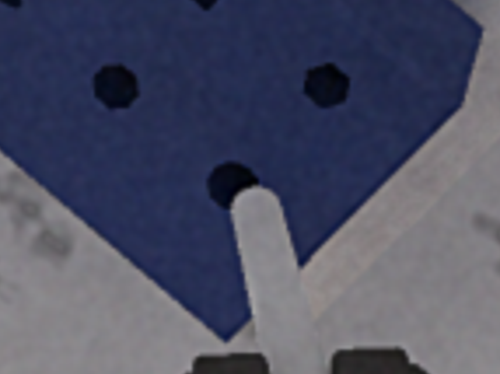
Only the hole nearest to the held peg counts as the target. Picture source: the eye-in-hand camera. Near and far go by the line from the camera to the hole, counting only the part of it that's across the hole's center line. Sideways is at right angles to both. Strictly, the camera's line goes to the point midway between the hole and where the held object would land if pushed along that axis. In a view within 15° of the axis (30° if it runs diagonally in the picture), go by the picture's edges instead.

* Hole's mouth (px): (233,187)
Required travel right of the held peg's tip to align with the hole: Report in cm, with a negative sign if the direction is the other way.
-0.43
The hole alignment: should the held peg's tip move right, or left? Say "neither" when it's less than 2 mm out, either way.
Left
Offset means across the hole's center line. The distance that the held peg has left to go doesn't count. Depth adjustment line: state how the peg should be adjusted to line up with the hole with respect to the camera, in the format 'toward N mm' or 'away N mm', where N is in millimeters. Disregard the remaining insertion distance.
away 3.0 mm
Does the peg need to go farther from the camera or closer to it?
Farther from the camera, by 3.0 mm.
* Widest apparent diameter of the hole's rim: 53 px
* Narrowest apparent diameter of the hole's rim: 47 px
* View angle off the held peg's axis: 22.9 degrees
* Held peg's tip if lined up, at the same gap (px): (218,211)
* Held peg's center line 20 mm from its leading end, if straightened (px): (222,271)
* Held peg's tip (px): (256,210)
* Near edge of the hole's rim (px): (245,166)
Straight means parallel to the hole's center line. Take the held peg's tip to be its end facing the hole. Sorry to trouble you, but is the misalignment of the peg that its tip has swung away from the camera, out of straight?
Yes
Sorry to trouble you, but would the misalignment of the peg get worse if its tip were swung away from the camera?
Yes
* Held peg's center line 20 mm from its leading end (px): (271,271)
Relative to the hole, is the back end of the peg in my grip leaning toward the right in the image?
Yes
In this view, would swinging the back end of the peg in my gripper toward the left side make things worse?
No
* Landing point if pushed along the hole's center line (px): (269,185)
